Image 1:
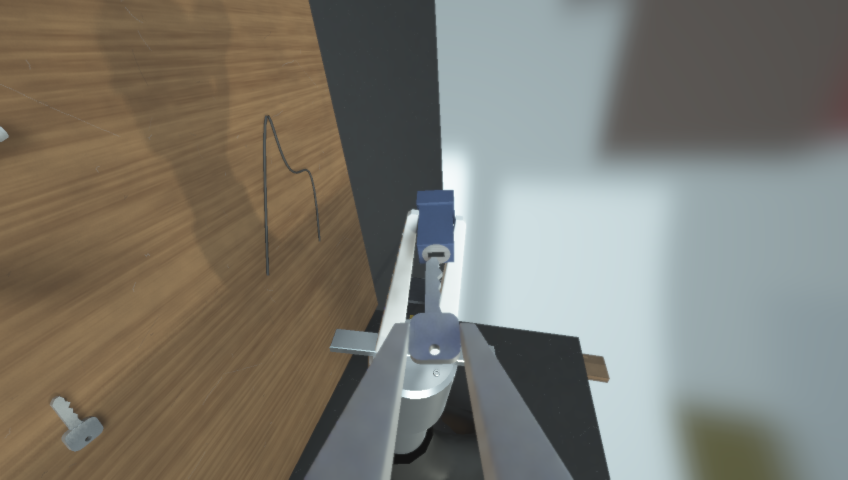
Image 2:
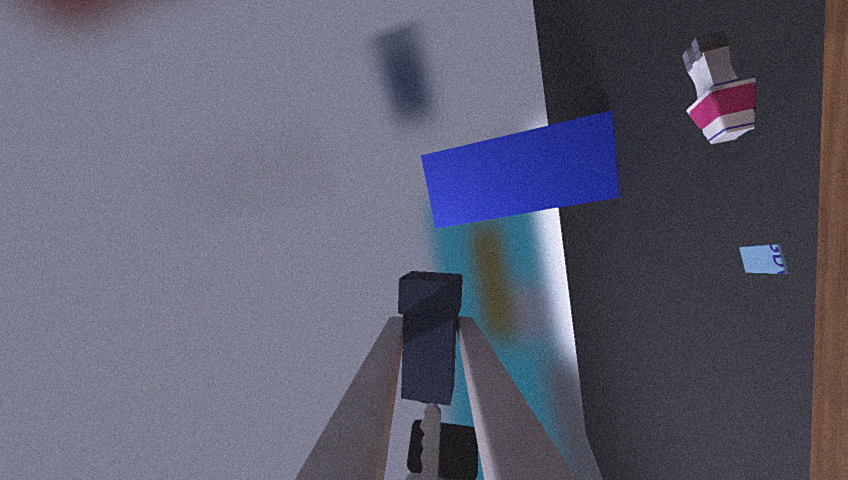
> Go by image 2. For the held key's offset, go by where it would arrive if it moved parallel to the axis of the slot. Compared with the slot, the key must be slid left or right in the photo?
Left
